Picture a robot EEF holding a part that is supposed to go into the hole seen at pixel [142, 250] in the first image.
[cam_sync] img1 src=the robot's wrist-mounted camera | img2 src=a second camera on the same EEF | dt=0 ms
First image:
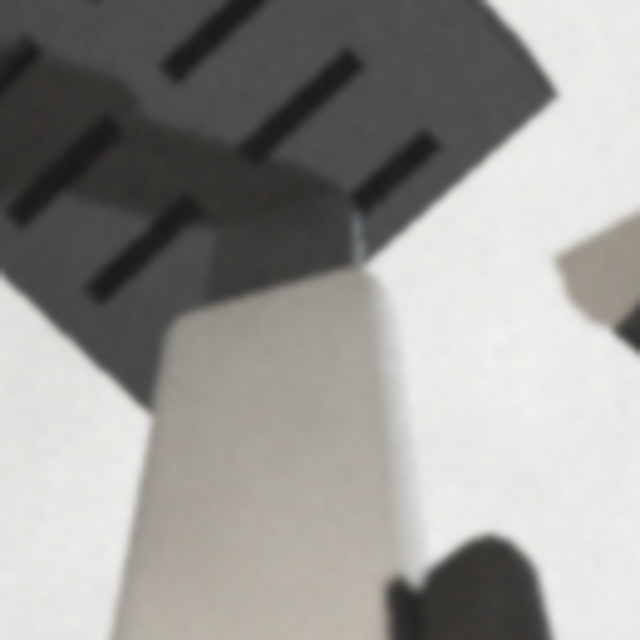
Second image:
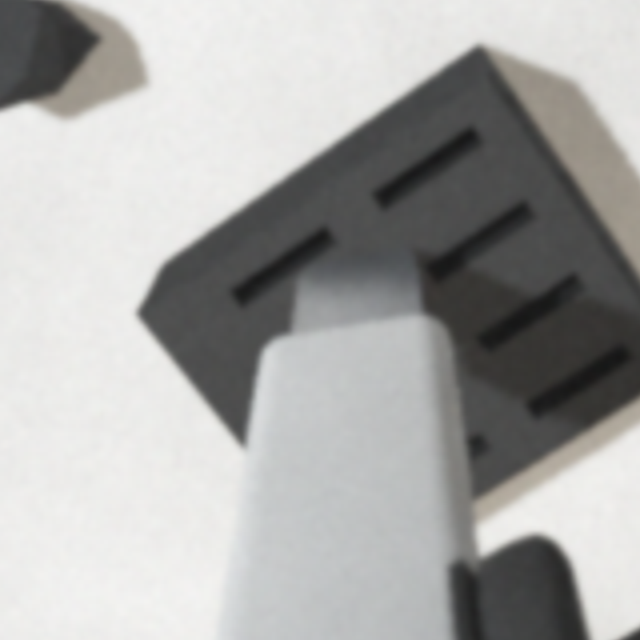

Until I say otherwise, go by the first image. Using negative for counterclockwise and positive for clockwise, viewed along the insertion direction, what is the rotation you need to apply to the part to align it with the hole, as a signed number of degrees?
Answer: -26°

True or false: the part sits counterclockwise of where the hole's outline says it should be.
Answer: False.

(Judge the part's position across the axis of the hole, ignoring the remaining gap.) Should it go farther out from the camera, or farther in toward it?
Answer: Farther out from the camera, 6.1 mm.

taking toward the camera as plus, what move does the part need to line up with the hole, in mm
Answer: -6.1 mm

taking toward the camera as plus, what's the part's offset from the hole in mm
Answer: +6.1 mm

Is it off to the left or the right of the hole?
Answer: right

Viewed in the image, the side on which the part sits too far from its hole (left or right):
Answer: Right

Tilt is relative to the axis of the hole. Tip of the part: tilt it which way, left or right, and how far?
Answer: 2° to the left

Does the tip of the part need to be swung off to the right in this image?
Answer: No.
